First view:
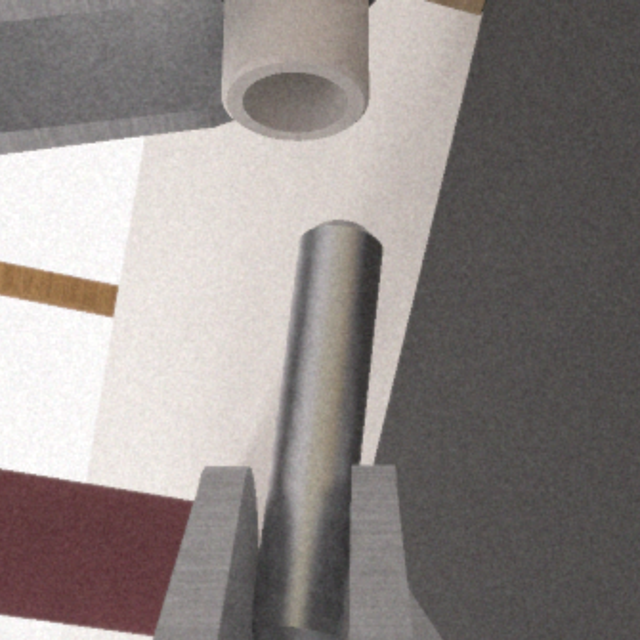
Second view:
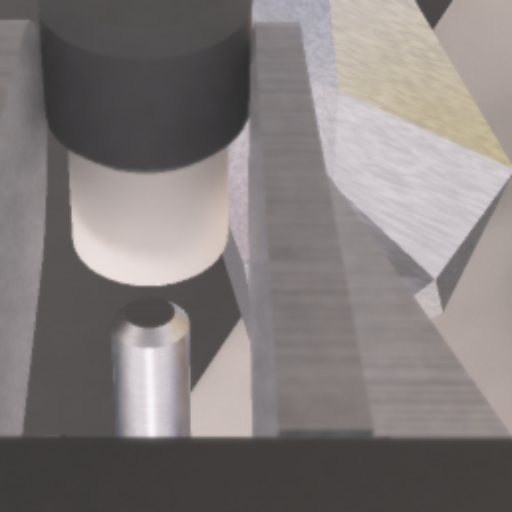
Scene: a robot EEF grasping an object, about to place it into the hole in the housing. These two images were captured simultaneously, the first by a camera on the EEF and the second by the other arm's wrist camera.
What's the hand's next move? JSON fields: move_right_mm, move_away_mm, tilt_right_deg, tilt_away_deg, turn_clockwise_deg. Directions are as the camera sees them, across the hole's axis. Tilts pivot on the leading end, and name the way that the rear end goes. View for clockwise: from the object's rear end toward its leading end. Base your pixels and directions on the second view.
{"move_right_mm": 0.2, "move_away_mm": -4.0, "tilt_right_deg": 0, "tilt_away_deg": 6, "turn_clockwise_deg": 0}
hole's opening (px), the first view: (295, 103)
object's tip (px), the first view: (342, 233)
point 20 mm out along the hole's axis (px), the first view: (292, 319)
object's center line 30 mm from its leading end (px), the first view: (301, 586)
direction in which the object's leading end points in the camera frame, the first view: [0.10, -0.94, 0.33]
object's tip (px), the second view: (149, 312)
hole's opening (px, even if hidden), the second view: (150, 236)
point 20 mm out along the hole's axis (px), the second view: (154, 409)
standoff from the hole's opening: 12 mm
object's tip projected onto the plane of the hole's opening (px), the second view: (147, 205)
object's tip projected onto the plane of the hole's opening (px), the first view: (342, 105)
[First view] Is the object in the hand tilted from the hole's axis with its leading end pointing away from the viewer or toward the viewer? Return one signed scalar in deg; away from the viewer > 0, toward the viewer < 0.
1
